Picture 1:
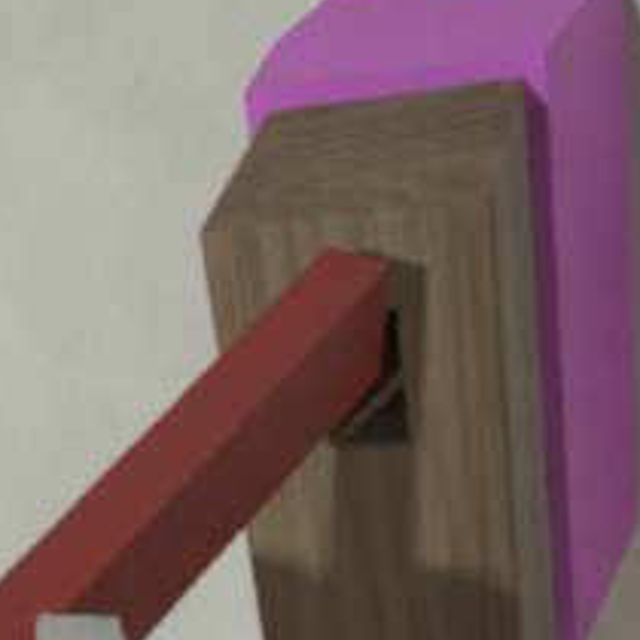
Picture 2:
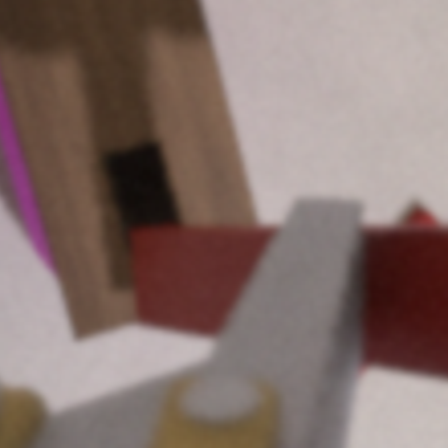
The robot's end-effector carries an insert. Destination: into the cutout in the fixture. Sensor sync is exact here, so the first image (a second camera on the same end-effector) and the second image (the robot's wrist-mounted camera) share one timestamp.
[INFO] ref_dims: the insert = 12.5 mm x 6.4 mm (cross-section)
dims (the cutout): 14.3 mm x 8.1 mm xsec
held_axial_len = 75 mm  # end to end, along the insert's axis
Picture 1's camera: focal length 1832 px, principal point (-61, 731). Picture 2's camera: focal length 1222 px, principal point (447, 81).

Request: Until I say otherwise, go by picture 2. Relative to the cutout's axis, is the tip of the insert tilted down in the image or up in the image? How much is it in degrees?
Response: down, 11 degrees

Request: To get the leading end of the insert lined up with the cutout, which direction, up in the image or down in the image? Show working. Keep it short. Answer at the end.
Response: Tip at (156, 275), cutout at (143, 197)
Gap along the axis ≈ 5.5 mm
Pushed straight in, it lands at (154, 265)
Its miss has a component of 68.4 px down in the image
Scale that way ≈ 7.19 px/mm
Offset = 68.4 / 7.19 = 9.5 mm
Final answer: up

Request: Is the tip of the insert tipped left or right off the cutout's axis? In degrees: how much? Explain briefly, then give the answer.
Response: Tip at (156, 275)
50 mm back along its center line: (341, 289)
If it were straight, that would be at (186, 408)
The difference has a component of 162.0 px right
At about 10.4 px/mm, that's 162.0 / 10.4 = 15.6 mm
Its back end leans asin(15.6 / 50) = 18° that way, so its tip points left
Final answer: left, 18 degrees

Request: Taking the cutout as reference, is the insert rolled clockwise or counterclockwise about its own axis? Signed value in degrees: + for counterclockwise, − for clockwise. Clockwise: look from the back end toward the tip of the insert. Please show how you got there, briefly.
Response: Across its tip, its midline runs from (154, 227) to (159, 322)
Matched to the cutout, that would run from (143, 230) to (169, 320)
So it's rolled about 14° clockwise
Final answer: -14

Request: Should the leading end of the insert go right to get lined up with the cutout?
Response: no

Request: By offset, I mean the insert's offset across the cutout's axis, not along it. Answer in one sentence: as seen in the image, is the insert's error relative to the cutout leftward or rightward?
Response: Its error is rightward.
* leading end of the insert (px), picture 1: (353, 312)
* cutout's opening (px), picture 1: (361, 381)
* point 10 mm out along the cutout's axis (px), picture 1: (347, 425)
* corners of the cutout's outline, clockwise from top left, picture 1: (312, 318), (396, 310), (409, 443), (329, 448)
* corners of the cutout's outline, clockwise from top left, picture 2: (100, 155), (160, 139), (186, 238), (127, 255)
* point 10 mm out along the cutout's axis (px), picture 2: (147, 212)
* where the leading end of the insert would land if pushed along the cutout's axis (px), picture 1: (361, 290)
